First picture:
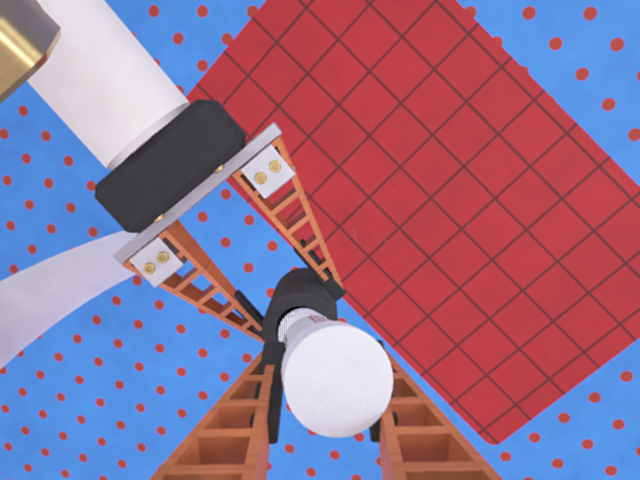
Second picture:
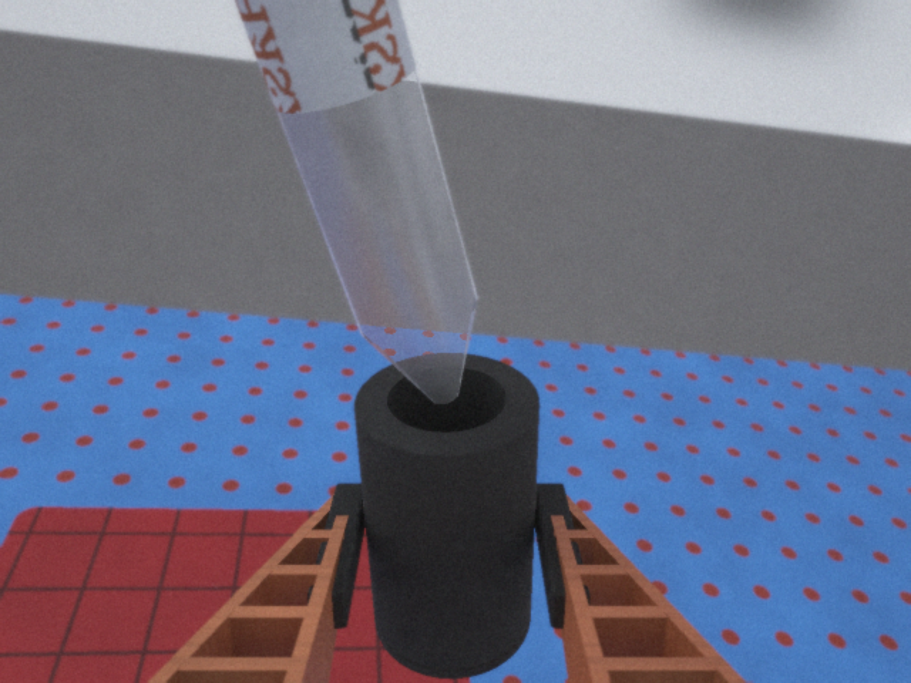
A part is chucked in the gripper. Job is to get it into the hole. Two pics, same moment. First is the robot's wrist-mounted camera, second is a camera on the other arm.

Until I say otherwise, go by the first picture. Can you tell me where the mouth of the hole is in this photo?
(300, 329)

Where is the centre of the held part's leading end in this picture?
(300, 329)

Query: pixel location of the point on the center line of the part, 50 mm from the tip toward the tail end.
(311, 344)

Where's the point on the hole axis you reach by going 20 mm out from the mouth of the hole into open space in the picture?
(298, 345)

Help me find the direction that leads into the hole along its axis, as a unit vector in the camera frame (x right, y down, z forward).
[0.01, -0.14, 0.99]

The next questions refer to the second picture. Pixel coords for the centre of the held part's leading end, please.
(444, 395)

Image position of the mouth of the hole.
(446, 397)

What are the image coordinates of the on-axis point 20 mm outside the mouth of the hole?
(444, 297)

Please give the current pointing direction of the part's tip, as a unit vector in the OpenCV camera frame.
[0.24, 0.81, 0.54]

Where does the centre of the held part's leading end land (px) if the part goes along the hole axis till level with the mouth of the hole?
(445, 398)

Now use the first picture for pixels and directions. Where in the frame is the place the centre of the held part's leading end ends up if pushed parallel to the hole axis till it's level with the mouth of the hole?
(300, 328)

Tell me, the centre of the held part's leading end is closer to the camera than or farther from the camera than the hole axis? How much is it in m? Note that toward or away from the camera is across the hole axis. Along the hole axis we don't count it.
Closer, 0.001 m

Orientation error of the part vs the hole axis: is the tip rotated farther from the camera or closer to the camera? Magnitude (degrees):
Farther, 13°

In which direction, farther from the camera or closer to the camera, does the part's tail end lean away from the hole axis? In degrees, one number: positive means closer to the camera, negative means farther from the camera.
13

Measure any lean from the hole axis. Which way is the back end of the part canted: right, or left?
It's canted right.

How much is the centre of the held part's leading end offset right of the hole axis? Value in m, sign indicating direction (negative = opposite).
0.000

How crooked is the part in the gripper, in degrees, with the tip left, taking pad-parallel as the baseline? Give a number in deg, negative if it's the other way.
7
